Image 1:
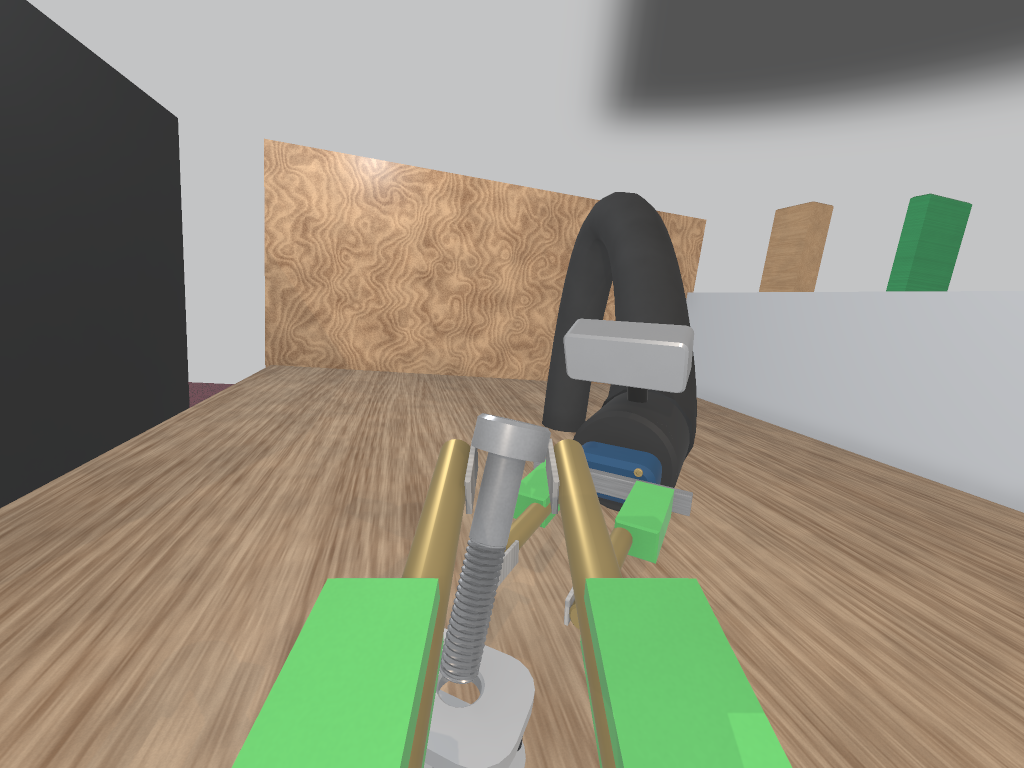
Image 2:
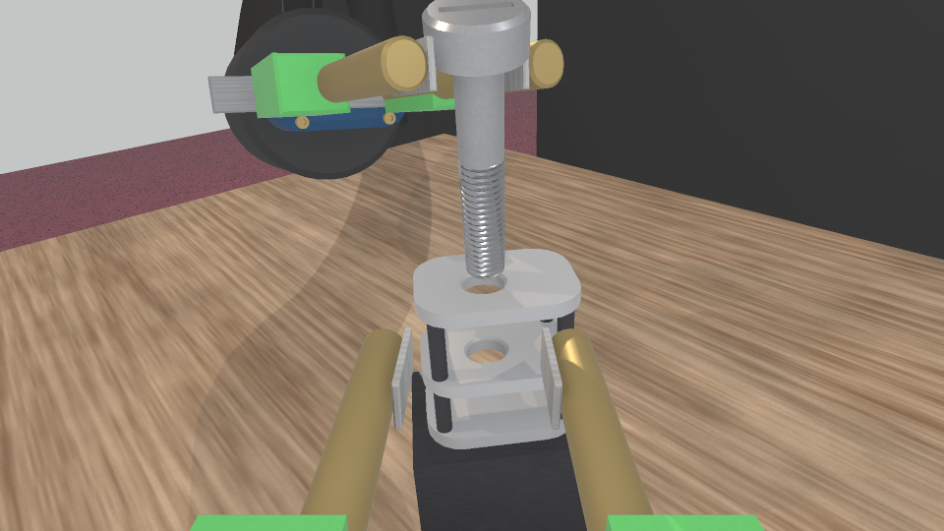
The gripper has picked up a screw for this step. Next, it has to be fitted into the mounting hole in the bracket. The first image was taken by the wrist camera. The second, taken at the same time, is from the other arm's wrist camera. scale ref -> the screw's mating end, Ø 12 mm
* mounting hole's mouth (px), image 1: (460, 684)
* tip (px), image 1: (458, 671)
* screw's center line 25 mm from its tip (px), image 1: (477, 585)
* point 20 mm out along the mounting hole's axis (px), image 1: (465, 625)
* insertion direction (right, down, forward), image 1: [-0.10, 0.98, 0.18]
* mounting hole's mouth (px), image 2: (483, 281)
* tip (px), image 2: (485, 266)
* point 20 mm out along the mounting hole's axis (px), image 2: (480, 220)
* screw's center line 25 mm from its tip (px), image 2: (482, 199)
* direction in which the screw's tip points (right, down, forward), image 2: [0.04, 0.74, 0.68]
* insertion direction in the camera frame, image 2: [0.04, 0.89, 0.45]
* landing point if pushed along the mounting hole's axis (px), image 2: (485, 280)
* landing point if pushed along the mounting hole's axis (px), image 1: (456, 684)

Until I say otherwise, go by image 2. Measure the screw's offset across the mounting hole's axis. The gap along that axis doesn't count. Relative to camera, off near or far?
Far

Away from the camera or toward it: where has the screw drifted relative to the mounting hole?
Away from it

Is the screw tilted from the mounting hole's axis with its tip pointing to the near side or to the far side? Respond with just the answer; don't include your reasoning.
far side

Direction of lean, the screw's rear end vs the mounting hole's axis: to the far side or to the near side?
near side

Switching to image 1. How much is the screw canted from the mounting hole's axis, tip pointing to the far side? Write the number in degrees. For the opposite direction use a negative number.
-14

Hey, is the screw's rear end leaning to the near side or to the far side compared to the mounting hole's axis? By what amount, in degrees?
far side, 14°
